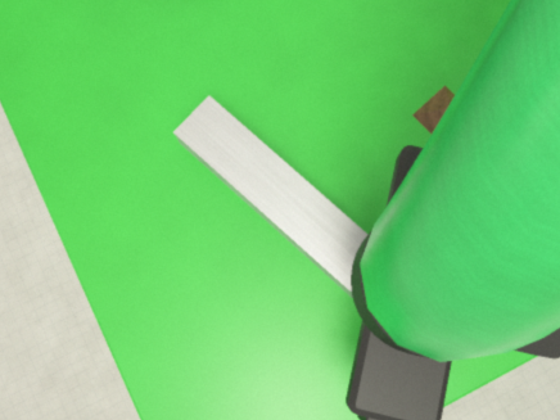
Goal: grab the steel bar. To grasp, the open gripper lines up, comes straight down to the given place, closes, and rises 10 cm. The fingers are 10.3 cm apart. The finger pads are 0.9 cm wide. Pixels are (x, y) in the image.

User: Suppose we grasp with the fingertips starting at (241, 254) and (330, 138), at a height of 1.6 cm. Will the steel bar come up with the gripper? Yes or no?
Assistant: Yes
